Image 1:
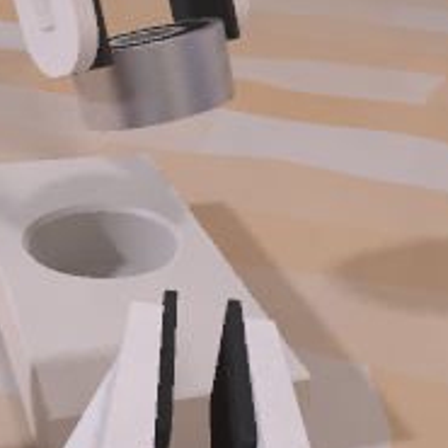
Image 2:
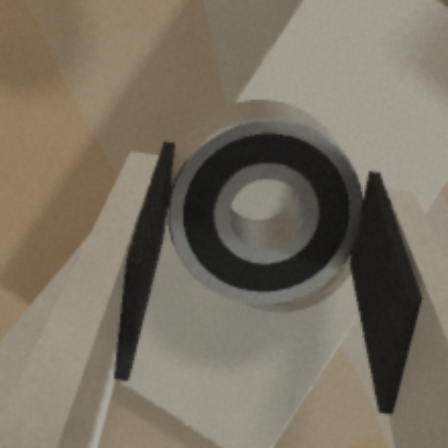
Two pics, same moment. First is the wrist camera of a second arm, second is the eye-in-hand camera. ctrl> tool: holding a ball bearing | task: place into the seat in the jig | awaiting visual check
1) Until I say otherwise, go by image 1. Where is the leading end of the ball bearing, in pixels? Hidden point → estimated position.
[159, 109]

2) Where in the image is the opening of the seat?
[103, 238]

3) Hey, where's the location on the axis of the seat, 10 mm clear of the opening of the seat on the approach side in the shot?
[103, 192]

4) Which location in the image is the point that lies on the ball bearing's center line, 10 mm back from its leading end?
[147, 54]

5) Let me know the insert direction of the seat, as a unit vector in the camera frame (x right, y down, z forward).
[-0.05, 0.84, 0.53]

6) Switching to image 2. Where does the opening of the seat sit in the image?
[281, 229]

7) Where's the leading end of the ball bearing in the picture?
[258, 187]

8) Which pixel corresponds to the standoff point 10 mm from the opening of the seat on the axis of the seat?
[286, 232]

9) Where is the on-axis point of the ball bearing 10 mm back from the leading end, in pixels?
[264, 207]

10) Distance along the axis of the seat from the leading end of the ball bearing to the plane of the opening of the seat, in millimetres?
28 mm

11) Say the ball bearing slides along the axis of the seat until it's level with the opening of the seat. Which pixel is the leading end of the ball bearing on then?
[248, 186]

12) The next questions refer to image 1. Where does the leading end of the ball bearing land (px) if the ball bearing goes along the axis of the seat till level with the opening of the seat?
[155, 240]

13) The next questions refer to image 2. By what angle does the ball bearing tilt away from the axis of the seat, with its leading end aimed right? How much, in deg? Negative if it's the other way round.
-1

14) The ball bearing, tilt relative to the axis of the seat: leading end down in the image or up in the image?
up

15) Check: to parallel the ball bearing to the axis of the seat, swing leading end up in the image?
no

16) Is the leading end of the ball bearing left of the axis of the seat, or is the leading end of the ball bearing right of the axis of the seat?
left

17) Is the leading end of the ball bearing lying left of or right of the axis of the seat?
left

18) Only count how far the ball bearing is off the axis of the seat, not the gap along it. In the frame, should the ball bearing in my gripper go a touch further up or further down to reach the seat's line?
down

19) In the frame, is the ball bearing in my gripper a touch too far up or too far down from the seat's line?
up
